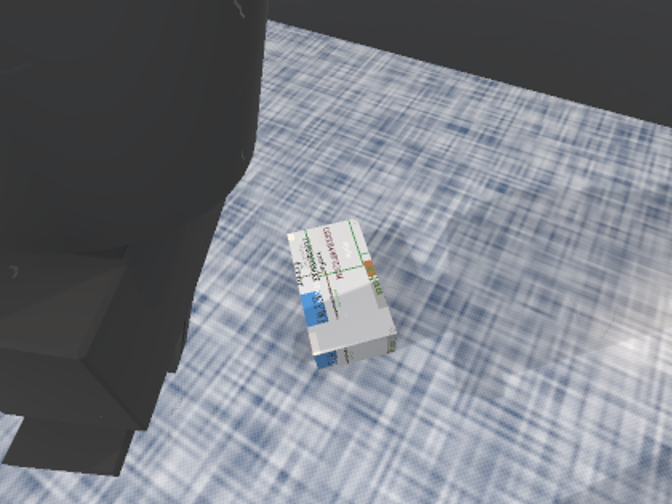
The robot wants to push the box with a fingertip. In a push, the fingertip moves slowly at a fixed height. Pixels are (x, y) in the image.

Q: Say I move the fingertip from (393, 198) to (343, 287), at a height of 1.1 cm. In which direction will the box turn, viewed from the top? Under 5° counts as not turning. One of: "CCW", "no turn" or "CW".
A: CCW
